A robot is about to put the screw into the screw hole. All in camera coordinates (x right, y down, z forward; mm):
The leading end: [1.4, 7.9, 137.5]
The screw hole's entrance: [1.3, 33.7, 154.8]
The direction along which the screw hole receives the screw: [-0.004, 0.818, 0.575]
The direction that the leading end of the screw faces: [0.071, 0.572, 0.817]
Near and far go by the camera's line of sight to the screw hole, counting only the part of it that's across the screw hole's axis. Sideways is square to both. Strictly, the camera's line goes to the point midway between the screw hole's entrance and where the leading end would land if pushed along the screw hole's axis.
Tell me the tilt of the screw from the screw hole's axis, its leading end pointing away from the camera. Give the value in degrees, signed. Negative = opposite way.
+20
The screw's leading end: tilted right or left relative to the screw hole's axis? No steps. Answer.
Right
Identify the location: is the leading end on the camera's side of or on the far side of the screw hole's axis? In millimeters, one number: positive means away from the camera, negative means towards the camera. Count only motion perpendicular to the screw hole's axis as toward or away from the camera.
+0.6
